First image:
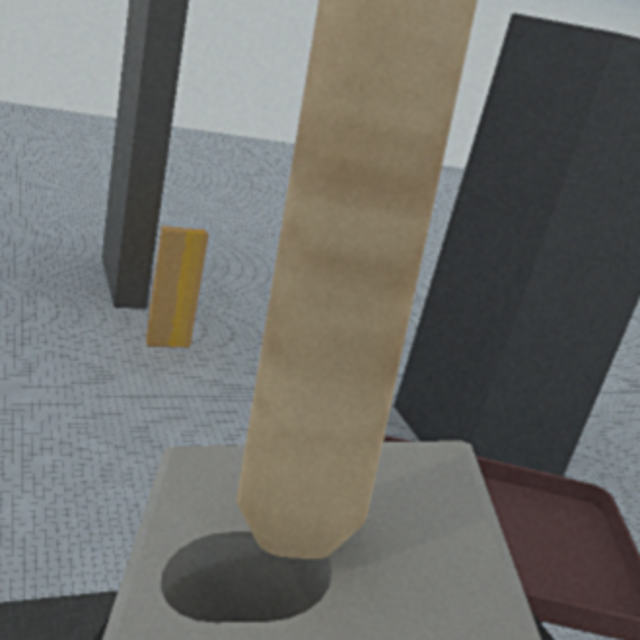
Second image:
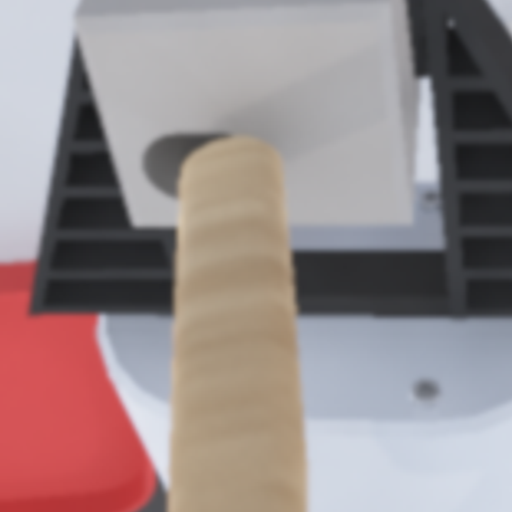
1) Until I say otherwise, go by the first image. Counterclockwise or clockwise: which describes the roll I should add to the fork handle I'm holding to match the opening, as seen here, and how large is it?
Clockwise, 6°.
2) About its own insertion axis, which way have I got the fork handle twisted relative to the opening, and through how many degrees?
Counterclockwise, through 6 degrees.
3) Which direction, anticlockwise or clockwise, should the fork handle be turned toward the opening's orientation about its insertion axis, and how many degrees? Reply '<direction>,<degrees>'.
clockwise,6
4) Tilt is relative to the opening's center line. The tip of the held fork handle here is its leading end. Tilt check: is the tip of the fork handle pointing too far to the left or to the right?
left
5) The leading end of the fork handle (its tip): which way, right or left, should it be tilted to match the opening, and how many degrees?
Right, 12°
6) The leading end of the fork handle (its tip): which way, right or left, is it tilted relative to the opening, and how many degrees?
Left, 12°
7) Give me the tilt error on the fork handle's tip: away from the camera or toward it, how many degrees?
Toward the camera, 8°
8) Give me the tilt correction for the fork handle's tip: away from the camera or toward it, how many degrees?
Away from the camera, 8°
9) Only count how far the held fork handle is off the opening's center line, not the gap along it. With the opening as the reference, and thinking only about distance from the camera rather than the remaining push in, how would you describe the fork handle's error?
Further from the camera than the target
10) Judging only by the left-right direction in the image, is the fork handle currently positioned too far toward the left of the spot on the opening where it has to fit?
No
